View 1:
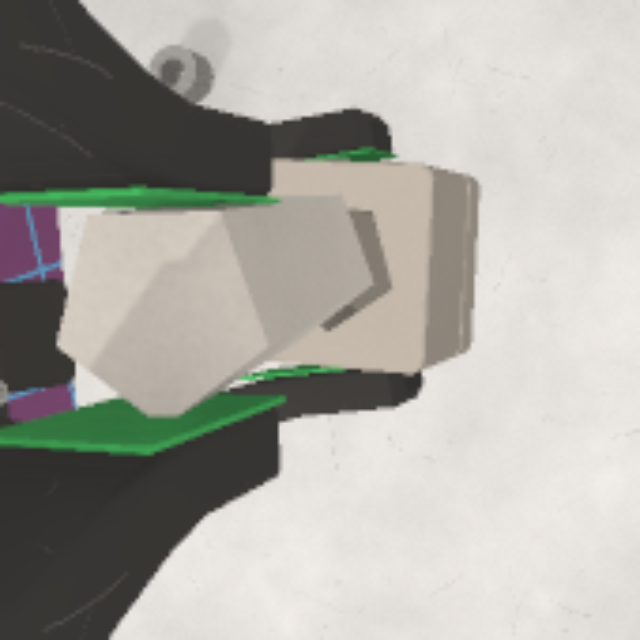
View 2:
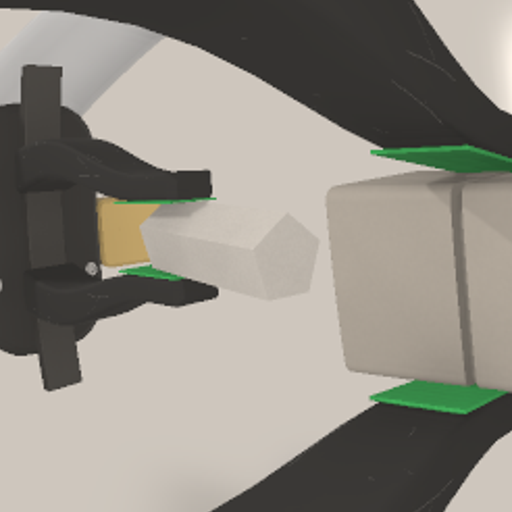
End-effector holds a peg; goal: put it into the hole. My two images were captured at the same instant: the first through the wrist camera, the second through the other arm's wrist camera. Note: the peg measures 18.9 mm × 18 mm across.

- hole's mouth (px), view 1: [331, 263]
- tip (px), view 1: [298, 260]
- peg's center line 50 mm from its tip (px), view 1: [165, 306]
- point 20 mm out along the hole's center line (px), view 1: [282, 266]
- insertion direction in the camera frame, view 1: [0.31, 0.01, 0.95]
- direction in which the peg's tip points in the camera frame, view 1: [0.18, -0.05, 0.98]
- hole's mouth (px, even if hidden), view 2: [383, 264]
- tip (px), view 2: [288, 259]
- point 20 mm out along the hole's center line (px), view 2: [301, 260]
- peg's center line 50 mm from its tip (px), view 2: [173, 235]
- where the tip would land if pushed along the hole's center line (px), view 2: [401, 264]
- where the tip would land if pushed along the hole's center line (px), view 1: [368, 257]

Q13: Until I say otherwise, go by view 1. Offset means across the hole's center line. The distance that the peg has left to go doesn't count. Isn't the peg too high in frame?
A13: Yes

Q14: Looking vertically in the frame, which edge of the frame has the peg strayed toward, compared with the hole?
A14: The top edge

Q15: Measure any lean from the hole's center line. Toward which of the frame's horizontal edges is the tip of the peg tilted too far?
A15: Toward the top edge

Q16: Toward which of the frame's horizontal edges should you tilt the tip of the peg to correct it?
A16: Toward the bottom edge

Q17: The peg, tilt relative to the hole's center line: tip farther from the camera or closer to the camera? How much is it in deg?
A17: farther, 7.5 degrees

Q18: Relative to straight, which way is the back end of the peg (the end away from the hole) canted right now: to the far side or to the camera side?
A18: Camera side

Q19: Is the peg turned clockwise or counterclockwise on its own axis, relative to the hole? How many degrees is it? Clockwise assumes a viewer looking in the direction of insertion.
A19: counterclockwise, 4.3 degrees

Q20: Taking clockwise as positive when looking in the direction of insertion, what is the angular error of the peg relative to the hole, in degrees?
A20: -4.3°

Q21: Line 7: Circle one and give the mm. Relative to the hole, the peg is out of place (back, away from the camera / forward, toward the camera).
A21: Forward, toward the camera, 5.9 mm

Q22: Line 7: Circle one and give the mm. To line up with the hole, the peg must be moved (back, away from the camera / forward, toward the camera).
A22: Back, away from the camera, 5.9 mm

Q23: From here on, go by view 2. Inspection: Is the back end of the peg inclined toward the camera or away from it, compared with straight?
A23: The back end is inclined 6.8° away from the camera.
